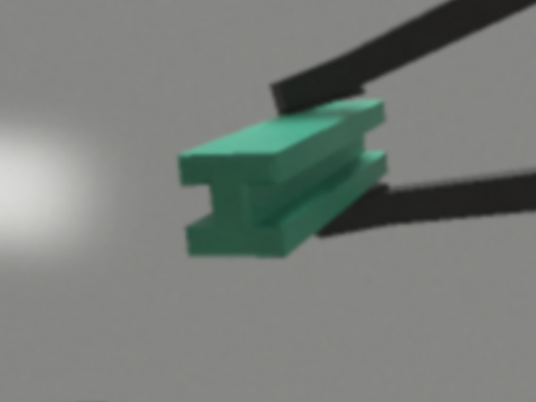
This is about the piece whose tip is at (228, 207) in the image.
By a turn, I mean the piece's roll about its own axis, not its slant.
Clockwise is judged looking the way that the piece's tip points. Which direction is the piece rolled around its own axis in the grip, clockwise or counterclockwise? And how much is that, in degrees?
11 degrees counterclockwise

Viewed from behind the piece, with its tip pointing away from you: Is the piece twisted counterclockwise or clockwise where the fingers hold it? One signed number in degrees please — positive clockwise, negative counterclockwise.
-11

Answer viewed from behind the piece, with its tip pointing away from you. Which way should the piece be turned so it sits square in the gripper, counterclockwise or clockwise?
clockwise
